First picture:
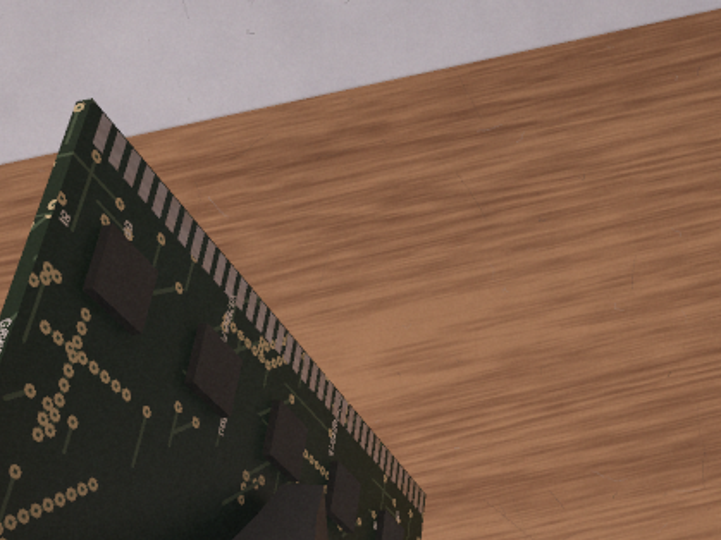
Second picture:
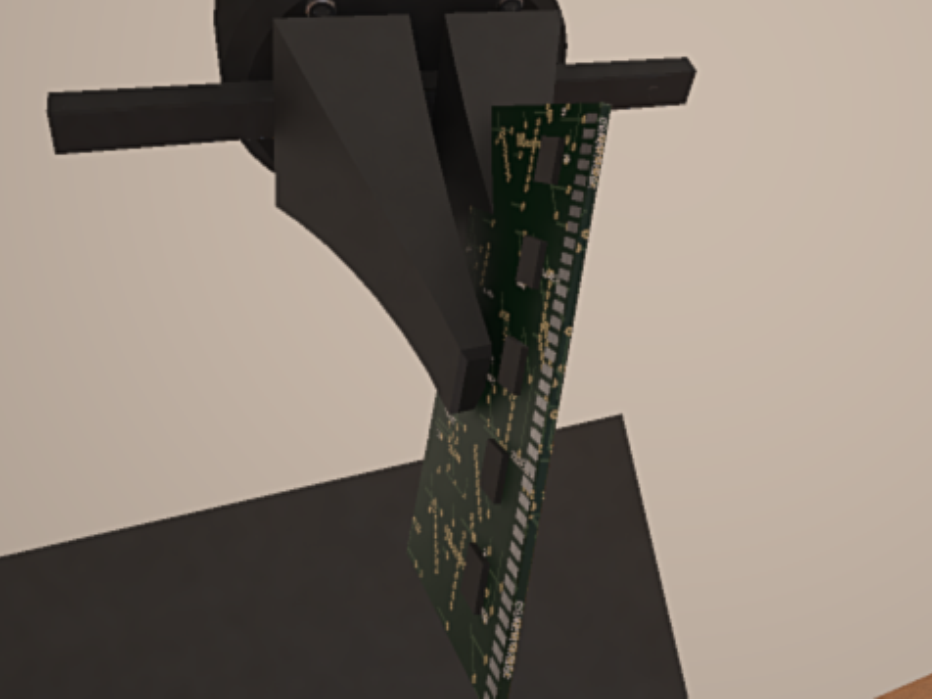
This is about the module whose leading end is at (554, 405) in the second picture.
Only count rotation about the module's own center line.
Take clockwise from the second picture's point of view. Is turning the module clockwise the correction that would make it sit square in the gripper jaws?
no
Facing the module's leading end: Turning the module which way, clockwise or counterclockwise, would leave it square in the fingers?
counterclockwise
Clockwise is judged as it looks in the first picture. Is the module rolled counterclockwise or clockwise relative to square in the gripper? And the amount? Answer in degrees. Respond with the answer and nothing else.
15° counterclockwise
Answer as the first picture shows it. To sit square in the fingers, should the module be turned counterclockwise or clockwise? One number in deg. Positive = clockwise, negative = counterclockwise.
15
